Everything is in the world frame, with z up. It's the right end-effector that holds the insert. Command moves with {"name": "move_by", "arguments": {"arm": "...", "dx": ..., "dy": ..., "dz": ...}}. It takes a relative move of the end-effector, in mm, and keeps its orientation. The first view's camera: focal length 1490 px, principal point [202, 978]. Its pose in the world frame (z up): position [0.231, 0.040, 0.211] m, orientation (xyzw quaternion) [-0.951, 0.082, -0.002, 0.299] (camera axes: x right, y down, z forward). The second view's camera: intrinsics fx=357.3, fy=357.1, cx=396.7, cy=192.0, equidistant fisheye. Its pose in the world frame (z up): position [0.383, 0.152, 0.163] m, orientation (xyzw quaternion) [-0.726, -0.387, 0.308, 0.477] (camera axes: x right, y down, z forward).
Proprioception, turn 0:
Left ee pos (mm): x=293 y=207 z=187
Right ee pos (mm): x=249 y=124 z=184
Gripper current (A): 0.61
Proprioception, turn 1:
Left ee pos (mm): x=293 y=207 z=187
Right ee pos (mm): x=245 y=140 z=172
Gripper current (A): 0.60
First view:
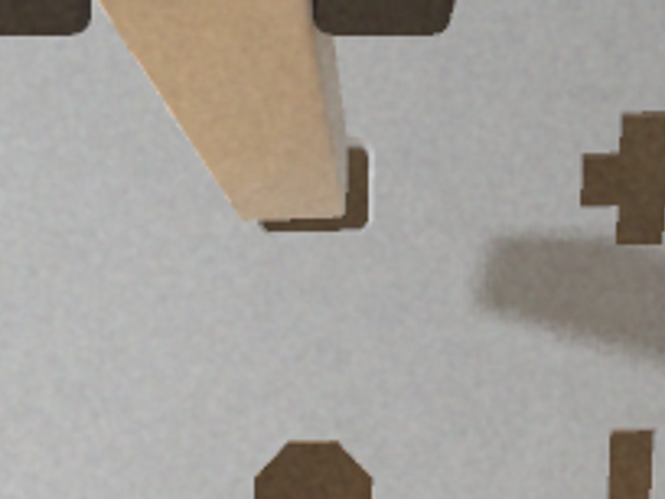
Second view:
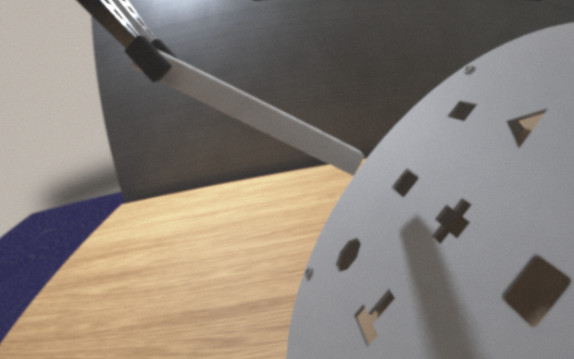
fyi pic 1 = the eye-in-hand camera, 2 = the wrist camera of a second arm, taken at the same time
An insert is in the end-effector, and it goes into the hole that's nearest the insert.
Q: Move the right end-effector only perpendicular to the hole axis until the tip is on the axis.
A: {"name": "move_by", "arguments": {"arm": "right", "dx": 4, "dy": 3, "dz": 4}}

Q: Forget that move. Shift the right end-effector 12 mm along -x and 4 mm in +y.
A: {"name": "move_by", "arguments": {"arm": "right", "dx": -12, "dy": 4, "dz": 0}}
